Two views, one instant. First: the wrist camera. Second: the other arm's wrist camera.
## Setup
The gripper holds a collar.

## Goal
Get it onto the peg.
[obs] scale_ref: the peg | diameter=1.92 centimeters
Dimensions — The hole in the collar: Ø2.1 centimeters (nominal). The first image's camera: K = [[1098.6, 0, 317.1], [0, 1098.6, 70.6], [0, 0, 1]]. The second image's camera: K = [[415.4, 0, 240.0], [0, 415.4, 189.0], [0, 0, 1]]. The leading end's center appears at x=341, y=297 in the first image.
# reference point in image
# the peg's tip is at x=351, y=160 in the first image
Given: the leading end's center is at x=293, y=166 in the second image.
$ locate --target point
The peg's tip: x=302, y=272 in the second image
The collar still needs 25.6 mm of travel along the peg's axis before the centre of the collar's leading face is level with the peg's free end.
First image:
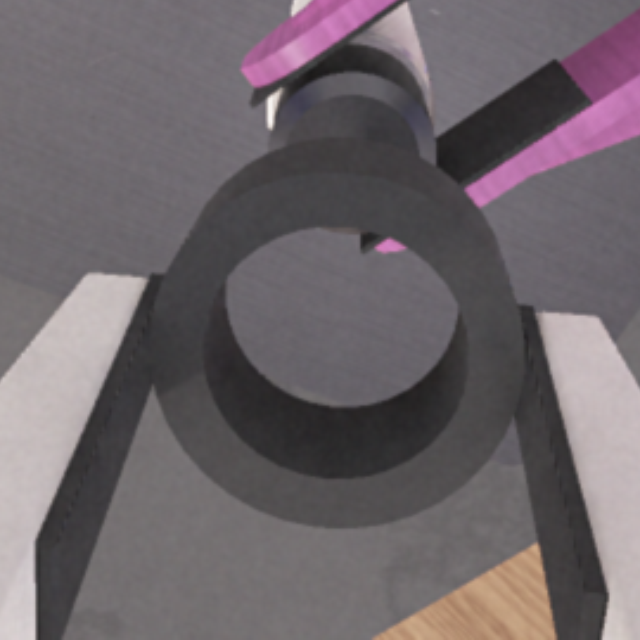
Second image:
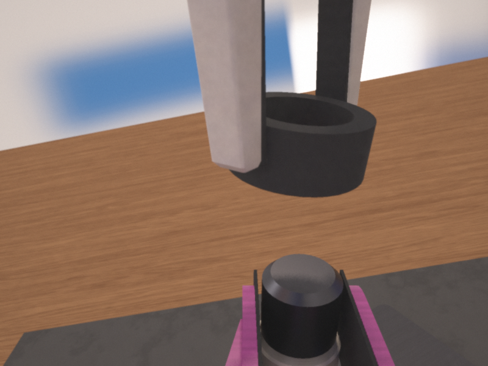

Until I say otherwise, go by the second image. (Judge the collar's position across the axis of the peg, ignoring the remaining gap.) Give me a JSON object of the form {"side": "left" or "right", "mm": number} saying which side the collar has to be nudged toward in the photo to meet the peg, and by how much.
{"side": "right", "mm": 4}
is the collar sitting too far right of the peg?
no
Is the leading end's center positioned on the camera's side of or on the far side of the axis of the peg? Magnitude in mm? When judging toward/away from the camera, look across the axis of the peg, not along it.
far side, 3 mm
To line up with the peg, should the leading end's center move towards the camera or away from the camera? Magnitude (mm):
towards, 3 mm
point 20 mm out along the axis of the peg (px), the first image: x=352, y=226
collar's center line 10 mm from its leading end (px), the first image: x=336, y=342
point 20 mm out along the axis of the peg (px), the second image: x=308, y=196
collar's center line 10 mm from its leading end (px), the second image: x=300, y=121
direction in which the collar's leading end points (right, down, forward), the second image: [-0.08, 0.89, 0.44]
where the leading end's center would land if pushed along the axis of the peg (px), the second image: x=287, y=263
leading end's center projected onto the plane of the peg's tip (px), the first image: x=343, y=199
